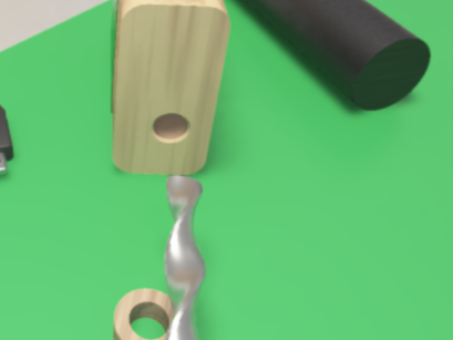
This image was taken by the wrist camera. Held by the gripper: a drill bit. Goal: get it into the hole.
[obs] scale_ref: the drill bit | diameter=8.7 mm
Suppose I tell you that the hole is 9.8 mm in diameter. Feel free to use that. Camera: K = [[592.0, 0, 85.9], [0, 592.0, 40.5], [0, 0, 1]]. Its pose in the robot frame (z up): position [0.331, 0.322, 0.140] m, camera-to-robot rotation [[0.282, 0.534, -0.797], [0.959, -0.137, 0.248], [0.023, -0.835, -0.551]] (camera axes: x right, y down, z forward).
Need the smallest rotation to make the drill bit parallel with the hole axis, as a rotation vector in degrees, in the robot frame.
[0, 0, 6]
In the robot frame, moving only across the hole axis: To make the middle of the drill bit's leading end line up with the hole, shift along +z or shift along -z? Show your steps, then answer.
Move right ≈ -1.7 mm, along [0.31, 0.93, 0.20]
Move farther from the camera ≈ 6.7 mm, along [0.06, 0.19, -0.98]
z: -1.7 × 0.2 + 6.7 × -0.98 = -6.9 mm
Answer: -z
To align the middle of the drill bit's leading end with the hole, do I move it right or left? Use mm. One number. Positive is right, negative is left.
-1.7
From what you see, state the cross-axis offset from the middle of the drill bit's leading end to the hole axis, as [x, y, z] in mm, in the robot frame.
[-0.1, -0.3, -6.9]
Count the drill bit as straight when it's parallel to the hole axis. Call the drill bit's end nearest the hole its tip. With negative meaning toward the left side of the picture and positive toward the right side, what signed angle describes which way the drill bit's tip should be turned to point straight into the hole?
-5°
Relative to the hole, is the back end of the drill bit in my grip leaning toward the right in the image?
No
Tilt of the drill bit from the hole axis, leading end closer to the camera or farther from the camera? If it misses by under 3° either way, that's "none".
none
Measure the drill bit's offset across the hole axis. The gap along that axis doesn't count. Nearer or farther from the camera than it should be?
nearer
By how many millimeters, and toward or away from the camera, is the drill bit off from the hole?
6.7 mm toward the camera.
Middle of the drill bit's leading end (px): (184, 182)
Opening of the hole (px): (170, 128)
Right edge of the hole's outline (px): (188, 126)
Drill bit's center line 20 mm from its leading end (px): (185, 252)
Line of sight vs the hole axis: 42°
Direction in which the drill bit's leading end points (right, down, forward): [0.13, -0.54, 0.83]
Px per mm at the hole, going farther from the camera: 2.7
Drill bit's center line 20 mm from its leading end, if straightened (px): (194, 253)
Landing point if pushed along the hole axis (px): (174, 109)
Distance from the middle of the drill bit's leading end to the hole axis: 6.9 mm
